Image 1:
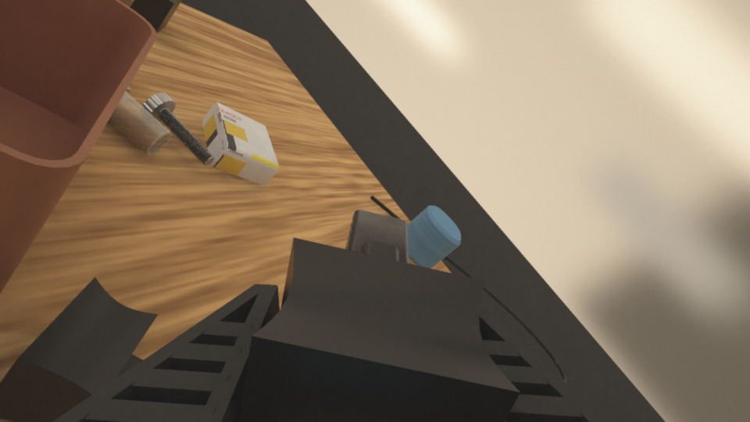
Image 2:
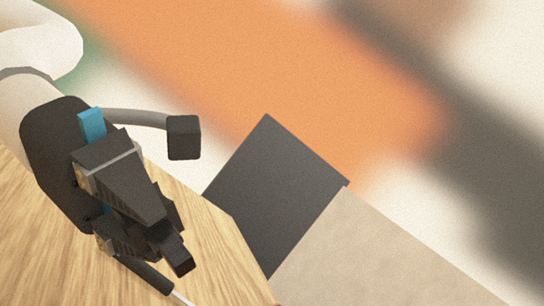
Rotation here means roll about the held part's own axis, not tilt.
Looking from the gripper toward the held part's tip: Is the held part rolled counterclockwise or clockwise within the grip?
Clockwise
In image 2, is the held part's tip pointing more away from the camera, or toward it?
Toward
